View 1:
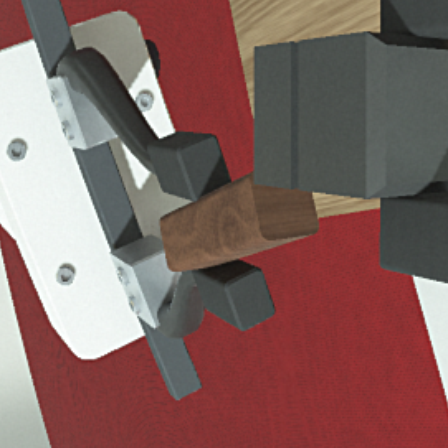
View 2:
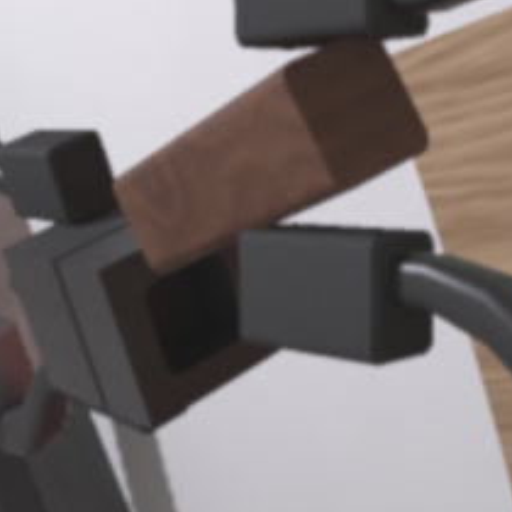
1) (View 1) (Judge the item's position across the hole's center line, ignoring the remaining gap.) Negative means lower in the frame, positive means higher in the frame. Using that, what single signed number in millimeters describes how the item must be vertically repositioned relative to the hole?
+12.6 mm

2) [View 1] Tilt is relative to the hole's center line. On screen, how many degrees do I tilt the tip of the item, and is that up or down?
18°, down

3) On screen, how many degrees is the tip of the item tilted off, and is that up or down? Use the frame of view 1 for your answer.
18°, up
